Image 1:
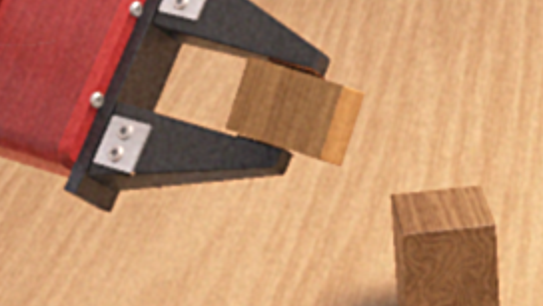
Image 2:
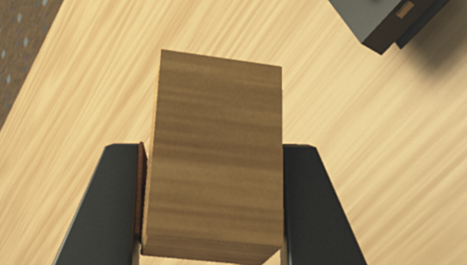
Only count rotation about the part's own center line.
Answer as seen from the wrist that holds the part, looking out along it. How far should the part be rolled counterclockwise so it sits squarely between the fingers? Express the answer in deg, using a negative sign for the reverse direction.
11
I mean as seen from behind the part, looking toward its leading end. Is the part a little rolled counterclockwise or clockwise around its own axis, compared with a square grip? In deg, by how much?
Clockwise, 11°
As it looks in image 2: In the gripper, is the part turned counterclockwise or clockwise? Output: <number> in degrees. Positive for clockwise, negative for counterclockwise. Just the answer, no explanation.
11
